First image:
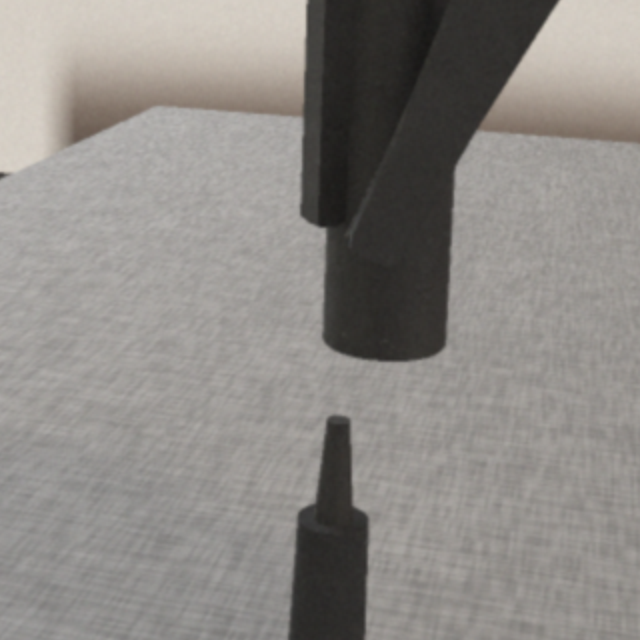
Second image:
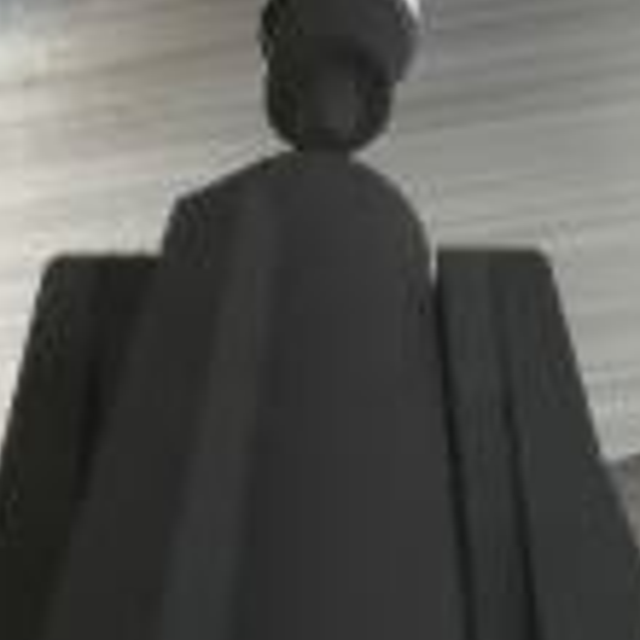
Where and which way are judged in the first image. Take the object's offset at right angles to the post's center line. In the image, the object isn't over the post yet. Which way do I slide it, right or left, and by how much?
Left, 3.4 mm

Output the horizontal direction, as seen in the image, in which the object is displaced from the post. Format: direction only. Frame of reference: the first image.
right

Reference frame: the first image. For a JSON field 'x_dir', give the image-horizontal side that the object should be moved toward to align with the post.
left
